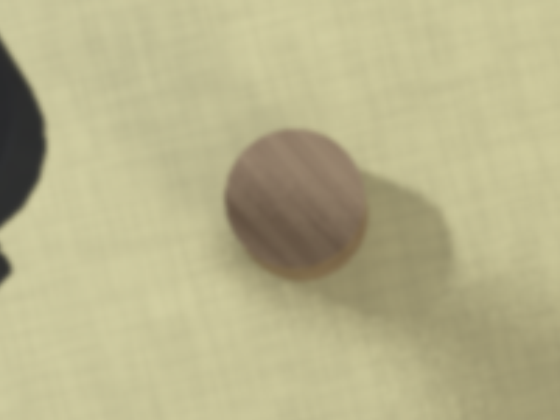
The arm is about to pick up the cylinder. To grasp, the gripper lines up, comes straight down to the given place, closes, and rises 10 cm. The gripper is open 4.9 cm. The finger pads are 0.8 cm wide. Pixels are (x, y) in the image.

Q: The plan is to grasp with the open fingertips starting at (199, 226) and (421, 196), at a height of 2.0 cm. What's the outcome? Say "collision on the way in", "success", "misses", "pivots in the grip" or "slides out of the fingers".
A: success
